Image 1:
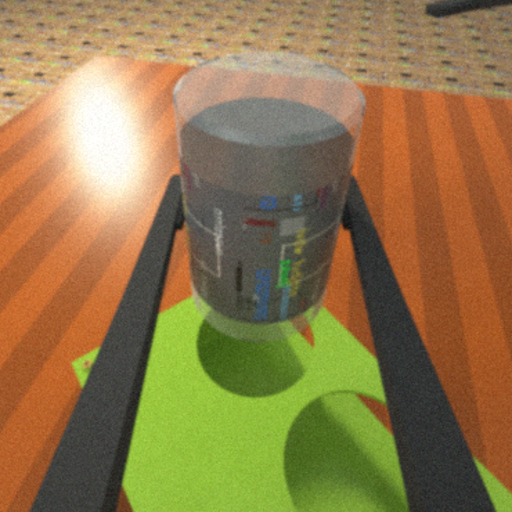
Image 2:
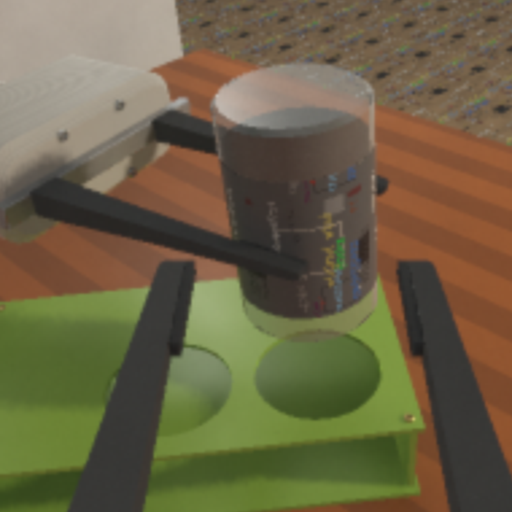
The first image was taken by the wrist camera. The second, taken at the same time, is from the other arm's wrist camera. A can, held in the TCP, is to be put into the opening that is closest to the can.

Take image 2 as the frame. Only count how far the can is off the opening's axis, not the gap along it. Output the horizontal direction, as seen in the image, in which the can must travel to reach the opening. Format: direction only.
right
